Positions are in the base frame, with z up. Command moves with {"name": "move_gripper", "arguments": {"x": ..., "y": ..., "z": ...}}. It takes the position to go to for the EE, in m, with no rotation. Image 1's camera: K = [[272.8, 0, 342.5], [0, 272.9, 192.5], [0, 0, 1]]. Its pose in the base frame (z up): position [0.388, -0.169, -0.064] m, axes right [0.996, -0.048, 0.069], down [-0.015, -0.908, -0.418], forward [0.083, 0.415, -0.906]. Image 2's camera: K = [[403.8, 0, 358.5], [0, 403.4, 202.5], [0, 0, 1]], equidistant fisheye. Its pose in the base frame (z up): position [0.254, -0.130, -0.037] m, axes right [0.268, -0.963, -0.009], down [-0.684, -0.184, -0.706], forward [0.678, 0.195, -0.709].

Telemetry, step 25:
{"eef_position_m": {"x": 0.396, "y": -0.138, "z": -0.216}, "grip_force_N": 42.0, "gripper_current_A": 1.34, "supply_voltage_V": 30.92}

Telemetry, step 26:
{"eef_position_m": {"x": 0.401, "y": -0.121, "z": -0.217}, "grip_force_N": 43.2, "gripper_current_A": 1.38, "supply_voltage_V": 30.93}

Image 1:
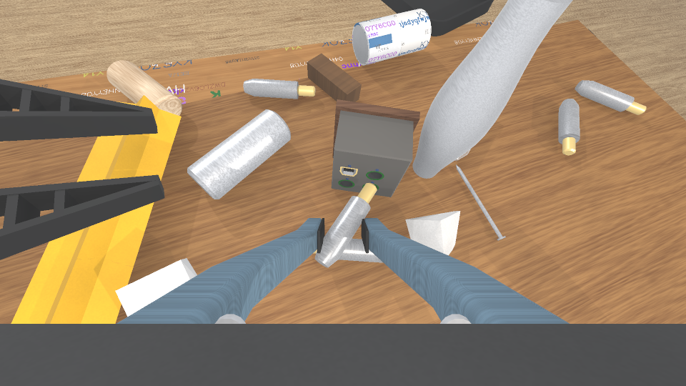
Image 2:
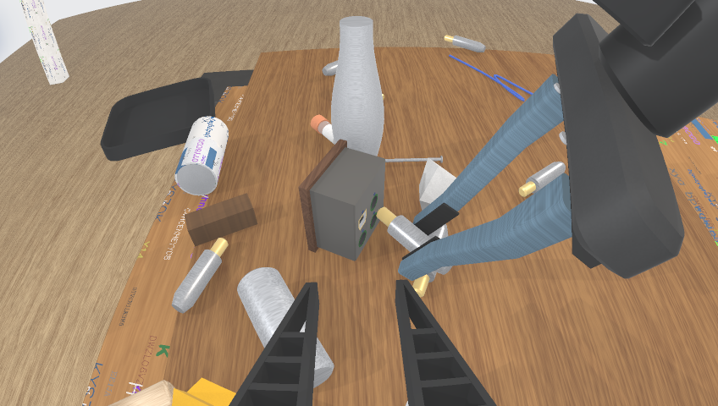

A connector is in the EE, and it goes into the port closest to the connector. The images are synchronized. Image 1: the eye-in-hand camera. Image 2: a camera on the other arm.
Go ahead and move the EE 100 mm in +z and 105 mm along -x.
{"name": "move_gripper", "arguments": {"x": 0.296, "y": -0.121, "z": -0.117}}
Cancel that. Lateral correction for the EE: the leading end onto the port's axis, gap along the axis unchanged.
{"name": "move_gripper", "arguments": {"x": 0.401, "y": -0.121, "z": -0.212}}
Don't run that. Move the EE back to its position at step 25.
{"name": "move_gripper", "arguments": {"x": 0.396, "y": -0.138, "z": -0.216}}
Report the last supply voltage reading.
30.93 V
